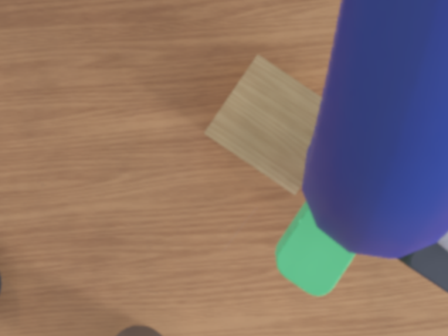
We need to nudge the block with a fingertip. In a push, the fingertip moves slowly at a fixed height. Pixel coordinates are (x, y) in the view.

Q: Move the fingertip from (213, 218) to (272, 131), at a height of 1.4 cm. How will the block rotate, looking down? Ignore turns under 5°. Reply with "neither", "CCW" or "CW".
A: neither

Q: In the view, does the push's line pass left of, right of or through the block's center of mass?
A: Through it

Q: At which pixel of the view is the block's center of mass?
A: (275, 125)

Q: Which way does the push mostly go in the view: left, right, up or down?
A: up
